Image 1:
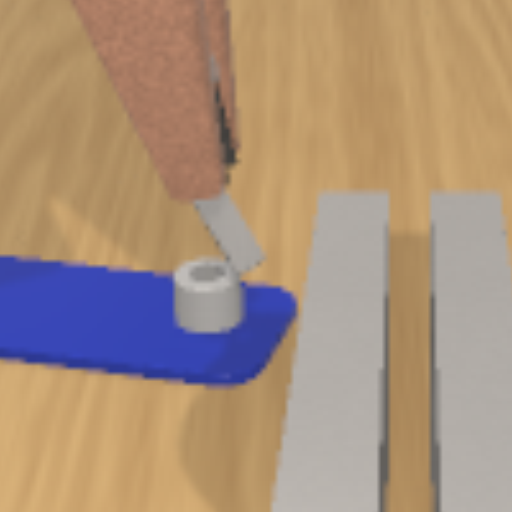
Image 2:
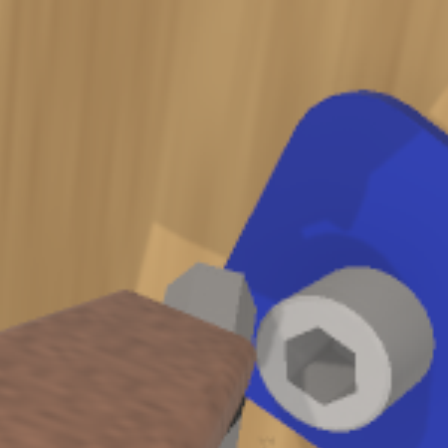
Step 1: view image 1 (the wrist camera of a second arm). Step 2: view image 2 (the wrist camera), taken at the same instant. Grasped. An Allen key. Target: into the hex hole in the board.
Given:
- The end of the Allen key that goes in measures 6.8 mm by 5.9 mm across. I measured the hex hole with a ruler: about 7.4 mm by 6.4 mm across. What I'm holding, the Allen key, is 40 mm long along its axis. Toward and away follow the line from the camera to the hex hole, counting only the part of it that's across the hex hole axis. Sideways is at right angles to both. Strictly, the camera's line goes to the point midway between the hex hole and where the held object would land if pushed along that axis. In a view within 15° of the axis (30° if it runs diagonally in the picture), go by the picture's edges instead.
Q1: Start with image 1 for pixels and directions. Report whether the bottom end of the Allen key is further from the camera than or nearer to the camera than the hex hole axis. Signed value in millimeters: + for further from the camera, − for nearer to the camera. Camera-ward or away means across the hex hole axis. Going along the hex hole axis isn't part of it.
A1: -5.2
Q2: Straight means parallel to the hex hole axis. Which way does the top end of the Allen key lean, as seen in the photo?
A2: Left
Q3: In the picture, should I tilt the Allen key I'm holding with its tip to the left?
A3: Yes
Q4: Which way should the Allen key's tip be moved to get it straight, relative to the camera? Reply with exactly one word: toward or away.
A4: away
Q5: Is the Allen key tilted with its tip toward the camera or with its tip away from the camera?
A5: It's tilted 8° with its tip toward the camera.
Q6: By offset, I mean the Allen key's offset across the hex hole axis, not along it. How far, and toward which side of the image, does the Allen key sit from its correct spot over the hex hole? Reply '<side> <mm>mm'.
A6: right 7.9mm
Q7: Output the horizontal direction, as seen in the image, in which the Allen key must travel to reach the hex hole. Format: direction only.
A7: left
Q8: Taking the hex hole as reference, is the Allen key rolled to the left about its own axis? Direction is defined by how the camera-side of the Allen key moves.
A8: no
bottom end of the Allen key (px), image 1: x=250, y=265
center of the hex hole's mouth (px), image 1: x=206, y=273
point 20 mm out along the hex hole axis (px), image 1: x=201, y=173
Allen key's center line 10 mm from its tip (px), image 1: x=222, y=219
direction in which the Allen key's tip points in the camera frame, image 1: [0.46, 0.82, 0.34]
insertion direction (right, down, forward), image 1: [0.00, 0.89, 0.45]
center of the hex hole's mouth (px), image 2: x=320, y=366
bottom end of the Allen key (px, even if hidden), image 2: x=213, y=295
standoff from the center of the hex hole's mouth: 3.8 mm
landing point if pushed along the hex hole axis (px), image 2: x=239, y=281
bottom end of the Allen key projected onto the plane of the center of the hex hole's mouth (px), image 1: x=251, y=283
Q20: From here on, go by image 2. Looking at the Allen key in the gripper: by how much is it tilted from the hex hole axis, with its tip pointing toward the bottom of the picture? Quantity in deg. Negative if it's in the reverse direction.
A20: -24
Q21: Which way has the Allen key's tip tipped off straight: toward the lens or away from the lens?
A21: Away from the lens, by 14°.
